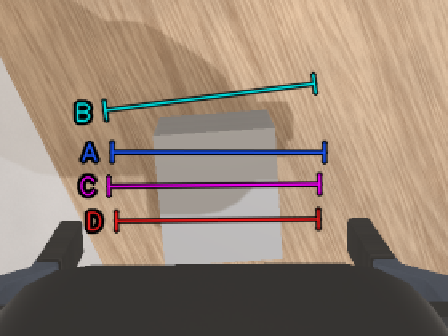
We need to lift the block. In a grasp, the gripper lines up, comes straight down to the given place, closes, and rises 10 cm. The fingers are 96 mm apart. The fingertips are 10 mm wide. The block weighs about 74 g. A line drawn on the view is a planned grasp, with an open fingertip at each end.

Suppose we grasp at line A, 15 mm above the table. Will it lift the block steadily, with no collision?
Yes.
